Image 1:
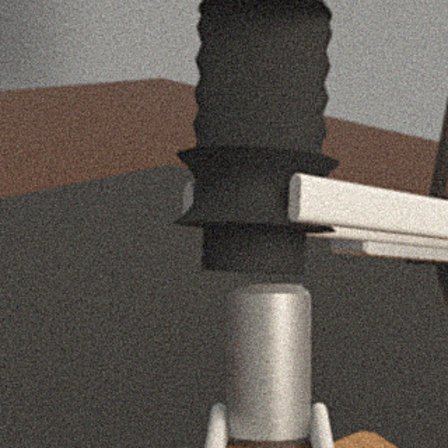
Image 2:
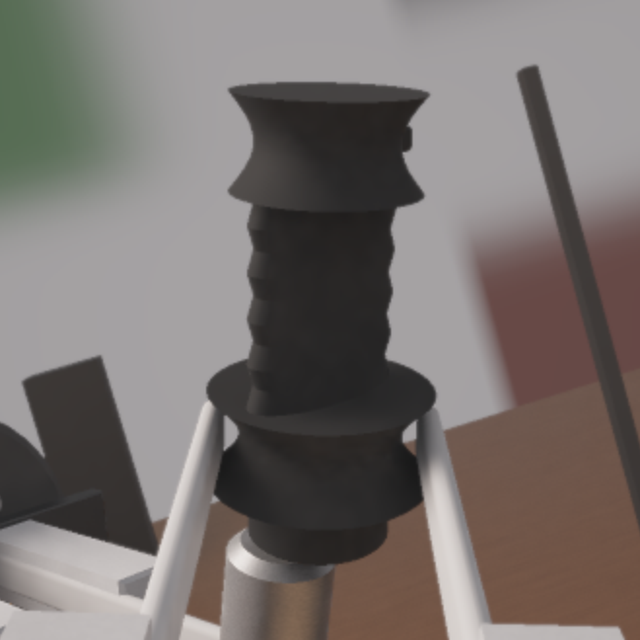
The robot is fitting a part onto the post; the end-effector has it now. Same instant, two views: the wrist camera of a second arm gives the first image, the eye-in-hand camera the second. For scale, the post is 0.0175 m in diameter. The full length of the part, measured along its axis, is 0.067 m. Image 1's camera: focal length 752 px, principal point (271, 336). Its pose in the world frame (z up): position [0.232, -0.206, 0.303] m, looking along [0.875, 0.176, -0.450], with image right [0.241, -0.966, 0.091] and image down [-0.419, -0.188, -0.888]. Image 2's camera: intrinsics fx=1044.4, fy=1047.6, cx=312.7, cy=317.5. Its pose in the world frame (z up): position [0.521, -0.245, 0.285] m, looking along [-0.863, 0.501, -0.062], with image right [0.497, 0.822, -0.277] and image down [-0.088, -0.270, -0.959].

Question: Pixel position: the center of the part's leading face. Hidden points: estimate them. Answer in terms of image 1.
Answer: (252, 272)

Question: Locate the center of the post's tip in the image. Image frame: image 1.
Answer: (268, 285)

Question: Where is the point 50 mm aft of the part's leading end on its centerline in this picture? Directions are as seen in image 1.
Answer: (264, 31)

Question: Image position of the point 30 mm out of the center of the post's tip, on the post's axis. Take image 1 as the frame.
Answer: (268, 140)

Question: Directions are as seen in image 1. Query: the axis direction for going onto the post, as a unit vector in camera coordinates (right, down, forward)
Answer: [0.00, 1.00, 0.03]

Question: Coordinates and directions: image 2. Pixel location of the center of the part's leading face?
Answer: (317, 529)

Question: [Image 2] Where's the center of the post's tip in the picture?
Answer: (282, 541)

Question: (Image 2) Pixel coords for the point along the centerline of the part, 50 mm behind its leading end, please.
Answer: (325, 215)

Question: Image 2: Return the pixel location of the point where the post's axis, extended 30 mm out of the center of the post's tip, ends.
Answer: (300, 363)

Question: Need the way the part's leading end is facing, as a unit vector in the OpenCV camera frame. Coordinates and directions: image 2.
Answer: [-0.02, 0.95, 0.30]

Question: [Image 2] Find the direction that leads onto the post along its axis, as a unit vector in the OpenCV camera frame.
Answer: [-0.10, 0.95, 0.30]

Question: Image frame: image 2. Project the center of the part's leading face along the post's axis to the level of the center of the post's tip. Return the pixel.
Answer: (315, 545)

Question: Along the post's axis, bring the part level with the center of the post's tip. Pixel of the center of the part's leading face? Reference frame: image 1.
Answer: (252, 286)

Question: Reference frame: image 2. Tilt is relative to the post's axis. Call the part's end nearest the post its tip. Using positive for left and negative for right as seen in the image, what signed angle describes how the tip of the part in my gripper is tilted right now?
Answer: -4.2°

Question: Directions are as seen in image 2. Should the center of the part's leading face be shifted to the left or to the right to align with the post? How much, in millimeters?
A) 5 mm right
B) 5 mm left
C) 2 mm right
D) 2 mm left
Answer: B

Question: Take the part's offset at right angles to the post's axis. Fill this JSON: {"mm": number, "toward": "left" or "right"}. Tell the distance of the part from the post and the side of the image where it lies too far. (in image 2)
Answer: {"mm": 5, "toward": "right"}

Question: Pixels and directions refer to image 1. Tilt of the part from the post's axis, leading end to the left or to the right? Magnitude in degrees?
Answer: left, 2.9°

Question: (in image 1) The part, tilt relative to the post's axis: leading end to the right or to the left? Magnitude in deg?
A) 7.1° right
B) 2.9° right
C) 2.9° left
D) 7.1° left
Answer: C
